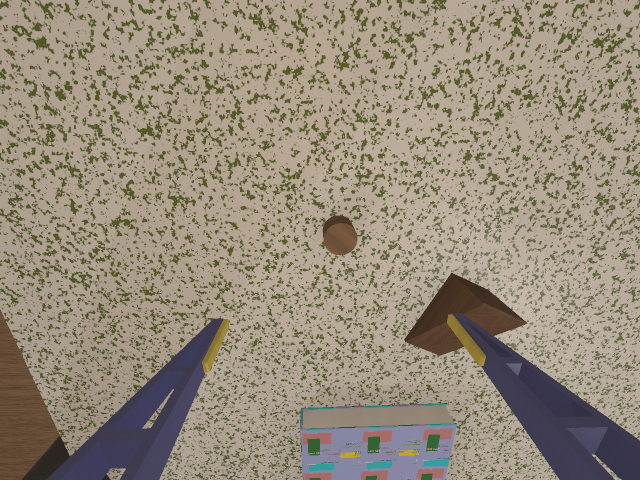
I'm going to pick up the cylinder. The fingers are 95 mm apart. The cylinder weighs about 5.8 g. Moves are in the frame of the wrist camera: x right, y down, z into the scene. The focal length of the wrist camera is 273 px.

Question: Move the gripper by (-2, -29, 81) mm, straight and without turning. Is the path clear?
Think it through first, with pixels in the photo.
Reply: Path of the gripper's tip: (338, 320) to (328, 247)
Height above the table: 103 mm to 17 mm
Nothing is in the way.
Answer: Yes

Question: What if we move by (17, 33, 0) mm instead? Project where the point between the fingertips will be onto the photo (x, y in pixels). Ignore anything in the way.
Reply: (377, 395)

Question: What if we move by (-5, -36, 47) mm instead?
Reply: (324, 237)

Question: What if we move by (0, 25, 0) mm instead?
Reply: (338, 378)
